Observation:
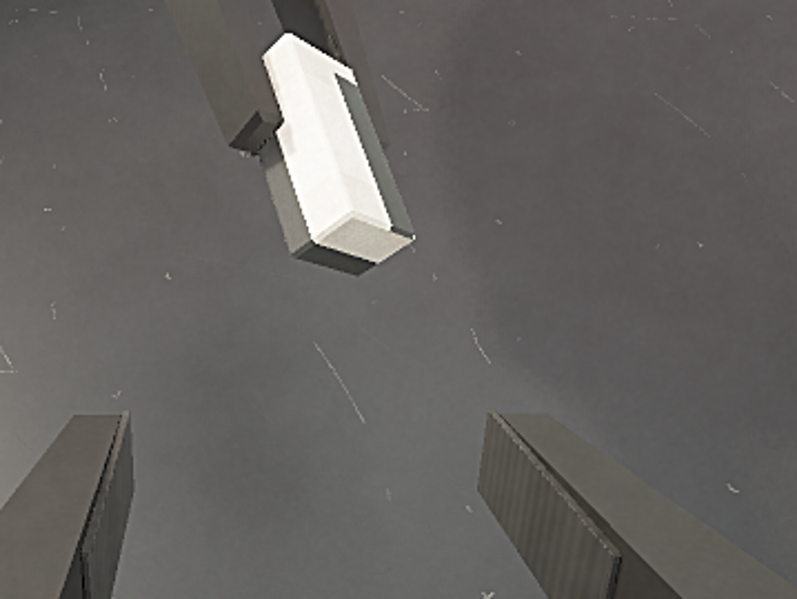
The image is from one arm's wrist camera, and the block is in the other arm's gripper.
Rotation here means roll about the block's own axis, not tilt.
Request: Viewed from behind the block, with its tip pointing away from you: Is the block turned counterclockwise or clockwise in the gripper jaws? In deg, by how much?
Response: Counterclockwise, 10°
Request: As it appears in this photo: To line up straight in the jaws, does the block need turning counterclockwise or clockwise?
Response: Counterclockwise
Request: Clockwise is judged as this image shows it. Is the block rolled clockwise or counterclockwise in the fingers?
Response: Clockwise
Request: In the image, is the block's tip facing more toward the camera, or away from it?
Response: Toward
